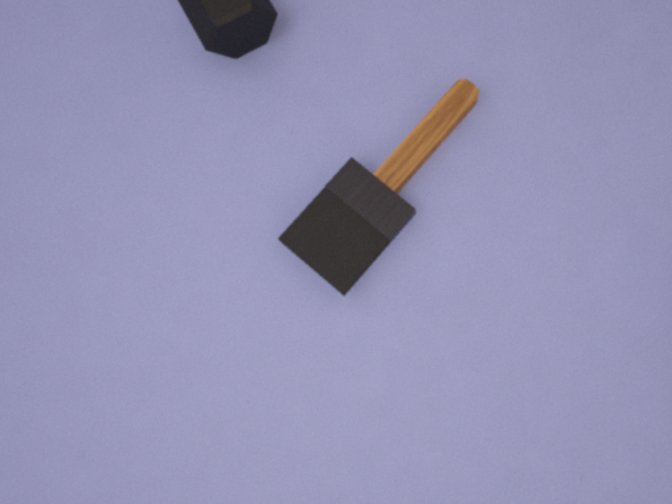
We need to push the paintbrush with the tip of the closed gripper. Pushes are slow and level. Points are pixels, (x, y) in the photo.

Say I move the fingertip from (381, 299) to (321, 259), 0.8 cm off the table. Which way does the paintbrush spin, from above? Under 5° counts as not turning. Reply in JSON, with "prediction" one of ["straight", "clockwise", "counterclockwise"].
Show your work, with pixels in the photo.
In the photo, it goes mostly left.
The center of mass is at (376, 193).
The push's line passes below the center of mass.
Pushing left, below the center of mass, turns it clockwise.
Answer: {"prediction": "clockwise"}
